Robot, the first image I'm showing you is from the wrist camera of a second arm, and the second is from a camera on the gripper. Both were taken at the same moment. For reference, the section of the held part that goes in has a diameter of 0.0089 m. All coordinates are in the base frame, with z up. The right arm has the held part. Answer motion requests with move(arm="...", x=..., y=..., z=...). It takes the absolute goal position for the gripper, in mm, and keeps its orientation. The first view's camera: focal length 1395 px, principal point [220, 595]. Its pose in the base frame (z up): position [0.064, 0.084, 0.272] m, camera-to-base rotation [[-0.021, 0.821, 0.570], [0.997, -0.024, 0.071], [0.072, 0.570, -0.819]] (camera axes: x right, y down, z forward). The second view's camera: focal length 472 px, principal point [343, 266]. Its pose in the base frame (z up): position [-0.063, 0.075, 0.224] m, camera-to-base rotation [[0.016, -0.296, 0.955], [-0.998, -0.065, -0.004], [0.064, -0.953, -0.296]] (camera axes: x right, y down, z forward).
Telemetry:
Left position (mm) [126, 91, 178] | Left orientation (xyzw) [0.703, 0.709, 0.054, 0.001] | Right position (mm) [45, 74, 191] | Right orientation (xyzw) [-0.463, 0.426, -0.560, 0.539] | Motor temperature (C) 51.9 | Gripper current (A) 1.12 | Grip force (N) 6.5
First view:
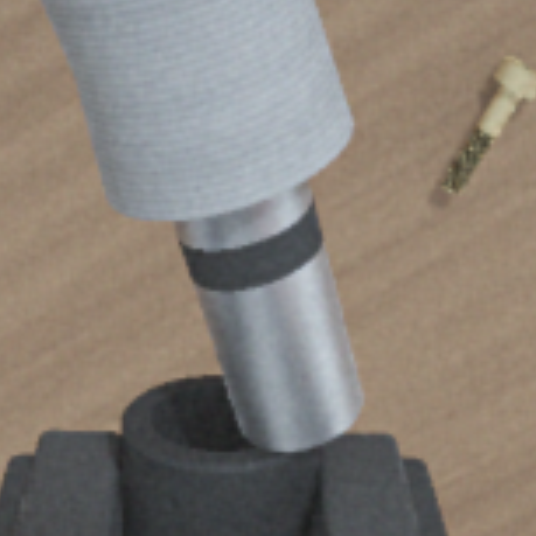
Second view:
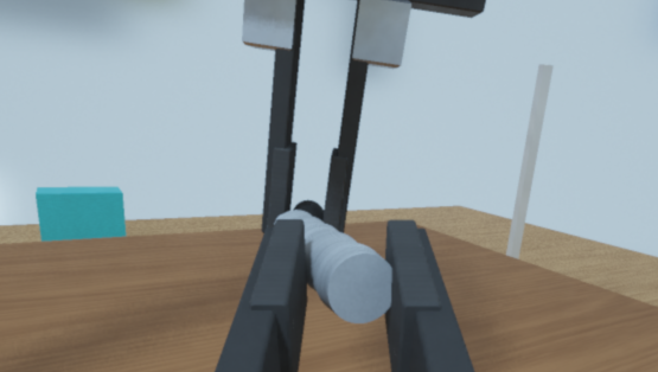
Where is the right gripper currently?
[45, 74, 191]
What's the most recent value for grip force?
6.5 N
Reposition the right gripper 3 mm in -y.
move(arm="right", x=45, y=71, z=191)
